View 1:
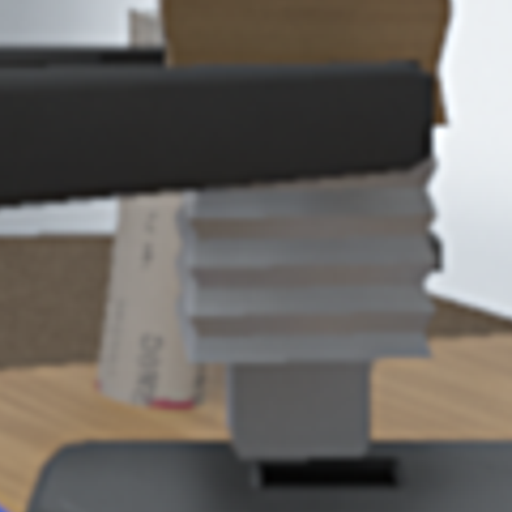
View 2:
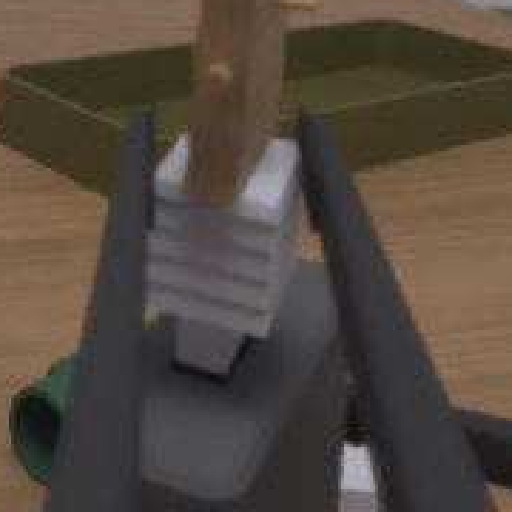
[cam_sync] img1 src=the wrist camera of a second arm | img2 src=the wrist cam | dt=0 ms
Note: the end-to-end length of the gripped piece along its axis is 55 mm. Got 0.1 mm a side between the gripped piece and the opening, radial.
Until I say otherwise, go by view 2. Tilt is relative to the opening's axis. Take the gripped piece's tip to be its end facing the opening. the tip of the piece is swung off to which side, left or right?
left

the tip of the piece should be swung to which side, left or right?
right

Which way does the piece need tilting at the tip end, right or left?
Right

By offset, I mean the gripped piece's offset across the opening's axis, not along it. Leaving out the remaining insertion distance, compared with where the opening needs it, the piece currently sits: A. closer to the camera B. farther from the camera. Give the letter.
A

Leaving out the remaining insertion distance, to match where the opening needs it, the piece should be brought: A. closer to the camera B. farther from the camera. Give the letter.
B

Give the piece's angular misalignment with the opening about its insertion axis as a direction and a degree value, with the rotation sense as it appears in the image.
anticlockwise 6 deg

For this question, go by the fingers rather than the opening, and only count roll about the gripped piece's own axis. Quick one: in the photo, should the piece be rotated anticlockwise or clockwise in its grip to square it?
It should be rotated anticlockwise in its grip.
